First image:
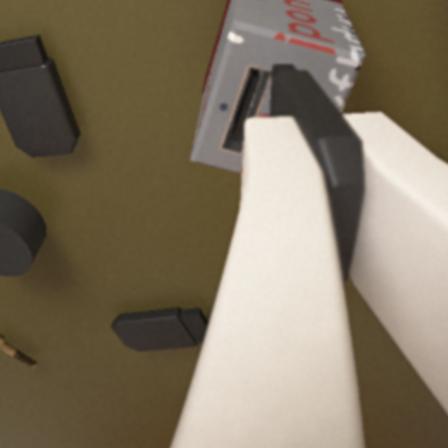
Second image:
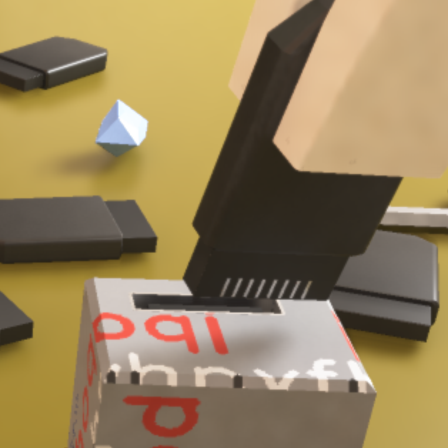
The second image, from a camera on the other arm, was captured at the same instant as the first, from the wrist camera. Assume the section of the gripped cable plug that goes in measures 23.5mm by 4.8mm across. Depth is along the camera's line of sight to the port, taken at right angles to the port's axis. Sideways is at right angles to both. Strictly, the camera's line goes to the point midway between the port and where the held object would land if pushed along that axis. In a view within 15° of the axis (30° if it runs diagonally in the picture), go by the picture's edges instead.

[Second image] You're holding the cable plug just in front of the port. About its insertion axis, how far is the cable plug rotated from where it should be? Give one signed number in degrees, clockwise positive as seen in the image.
-14°
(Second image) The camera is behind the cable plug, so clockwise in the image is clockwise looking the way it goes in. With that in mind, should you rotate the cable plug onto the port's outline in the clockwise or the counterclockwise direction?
Rotate it in the clockwise direction.
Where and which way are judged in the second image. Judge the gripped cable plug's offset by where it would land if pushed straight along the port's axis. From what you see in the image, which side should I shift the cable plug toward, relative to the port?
The left
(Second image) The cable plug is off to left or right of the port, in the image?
Right
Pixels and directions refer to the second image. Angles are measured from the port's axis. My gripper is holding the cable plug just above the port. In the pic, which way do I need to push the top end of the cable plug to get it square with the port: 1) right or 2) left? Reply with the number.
2
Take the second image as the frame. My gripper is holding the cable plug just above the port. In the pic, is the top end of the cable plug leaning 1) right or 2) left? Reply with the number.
1
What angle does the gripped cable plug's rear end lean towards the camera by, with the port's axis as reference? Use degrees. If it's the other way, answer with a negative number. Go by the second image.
4
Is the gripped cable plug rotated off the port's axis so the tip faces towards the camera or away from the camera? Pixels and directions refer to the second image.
Away
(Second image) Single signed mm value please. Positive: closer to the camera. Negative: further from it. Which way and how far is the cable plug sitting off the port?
5
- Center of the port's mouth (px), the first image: [245, 112]
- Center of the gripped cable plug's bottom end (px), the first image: [279, 112]
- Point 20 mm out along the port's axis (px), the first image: [242, 160]
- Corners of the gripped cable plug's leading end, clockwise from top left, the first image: [271, 63], [292, 63], [285, 158], [265, 159]
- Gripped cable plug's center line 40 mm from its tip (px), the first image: [326, 208]
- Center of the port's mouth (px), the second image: [205, 303]
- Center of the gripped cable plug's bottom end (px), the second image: [254, 290]
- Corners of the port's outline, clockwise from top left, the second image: [131, 293], [275, 298], [282, 314], [135, 309]
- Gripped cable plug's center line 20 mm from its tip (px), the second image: [302, 184]
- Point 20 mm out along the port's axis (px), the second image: [223, 195]
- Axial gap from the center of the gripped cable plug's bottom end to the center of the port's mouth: 6 mm
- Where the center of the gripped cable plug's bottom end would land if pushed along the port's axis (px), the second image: [248, 325]
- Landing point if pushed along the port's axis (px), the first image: [278, 99]
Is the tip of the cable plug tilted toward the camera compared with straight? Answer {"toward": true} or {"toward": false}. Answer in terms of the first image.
{"toward": false}
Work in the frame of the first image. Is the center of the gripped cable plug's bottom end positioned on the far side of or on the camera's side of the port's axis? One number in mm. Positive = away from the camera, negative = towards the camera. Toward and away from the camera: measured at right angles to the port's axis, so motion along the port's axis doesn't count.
-3
